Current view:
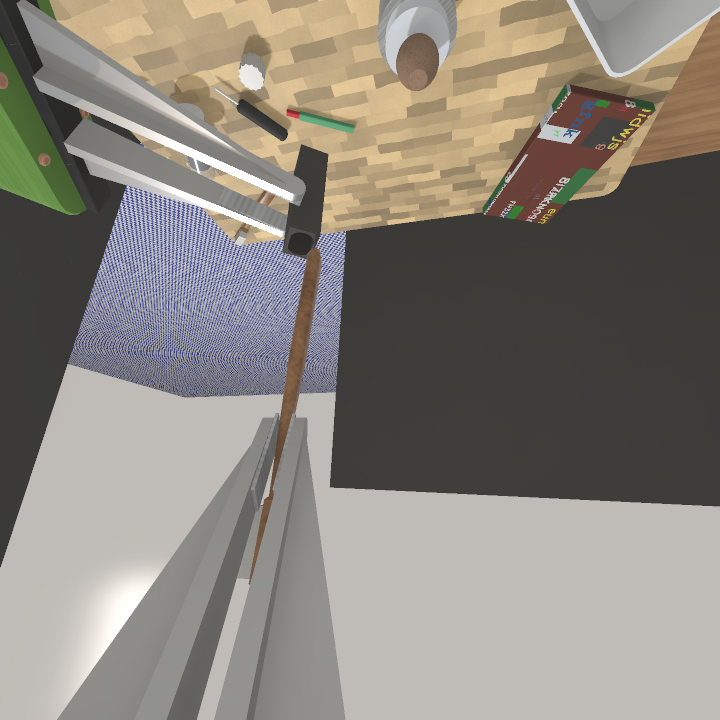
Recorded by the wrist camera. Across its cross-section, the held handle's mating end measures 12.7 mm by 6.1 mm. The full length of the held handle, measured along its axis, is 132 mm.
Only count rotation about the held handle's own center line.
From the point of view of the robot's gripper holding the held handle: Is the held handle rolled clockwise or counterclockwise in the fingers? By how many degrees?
clockwise, 2°

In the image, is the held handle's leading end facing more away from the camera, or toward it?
away
